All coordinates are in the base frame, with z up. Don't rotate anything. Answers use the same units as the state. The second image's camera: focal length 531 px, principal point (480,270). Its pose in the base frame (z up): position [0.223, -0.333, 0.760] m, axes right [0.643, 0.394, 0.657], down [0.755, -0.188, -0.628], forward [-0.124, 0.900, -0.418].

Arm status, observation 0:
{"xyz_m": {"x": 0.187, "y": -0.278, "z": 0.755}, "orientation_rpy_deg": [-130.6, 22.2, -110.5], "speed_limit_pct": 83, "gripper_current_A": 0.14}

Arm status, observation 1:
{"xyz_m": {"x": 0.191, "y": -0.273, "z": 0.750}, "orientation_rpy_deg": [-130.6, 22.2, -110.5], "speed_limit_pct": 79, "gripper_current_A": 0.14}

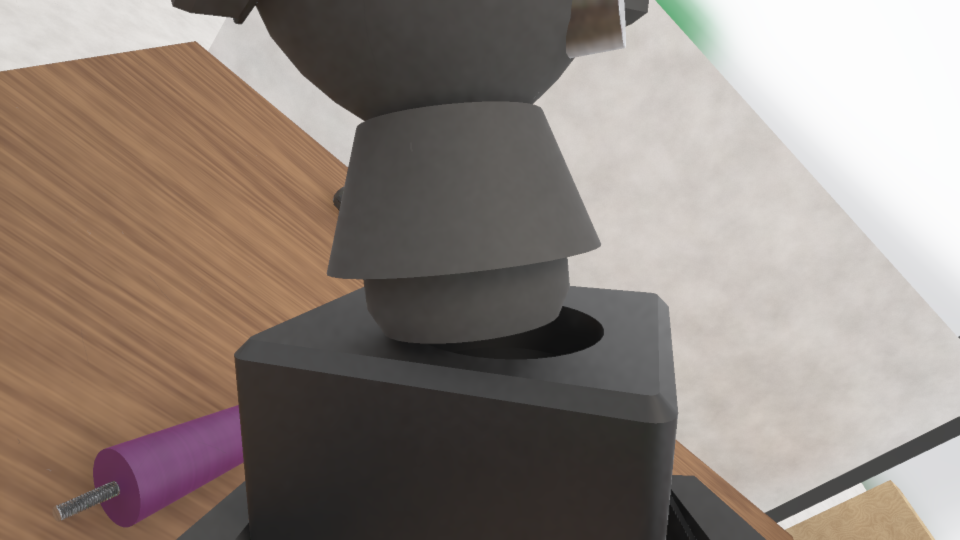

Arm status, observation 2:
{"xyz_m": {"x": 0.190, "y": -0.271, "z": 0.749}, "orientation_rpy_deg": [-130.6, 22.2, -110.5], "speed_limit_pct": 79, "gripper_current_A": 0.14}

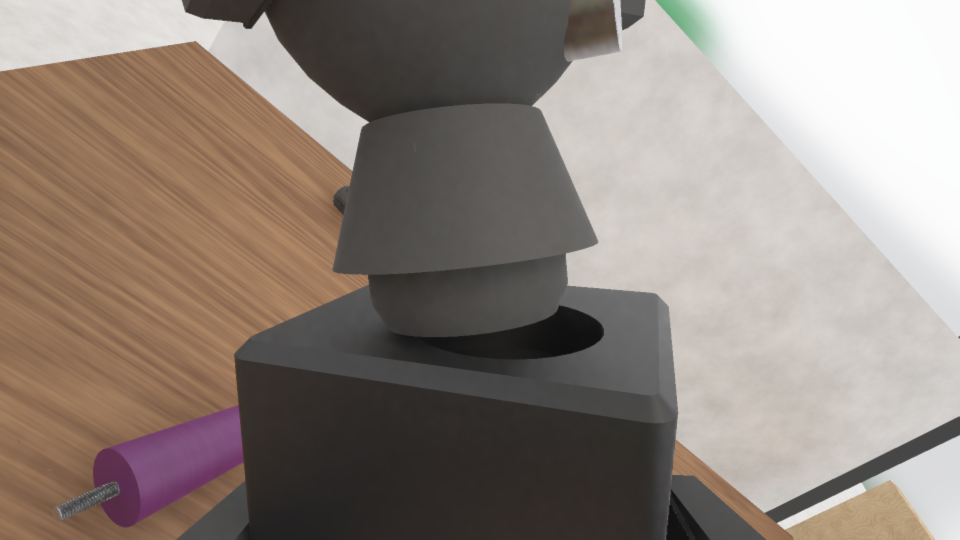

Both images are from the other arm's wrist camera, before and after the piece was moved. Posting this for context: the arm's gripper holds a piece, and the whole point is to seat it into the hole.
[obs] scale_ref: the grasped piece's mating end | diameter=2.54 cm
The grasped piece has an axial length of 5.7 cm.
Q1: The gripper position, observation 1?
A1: {"x": 0.191, "y": -0.273, "z": 0.750}
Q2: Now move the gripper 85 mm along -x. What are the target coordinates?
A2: {"x": 0.105, "y": -0.271, "z": 0.749}
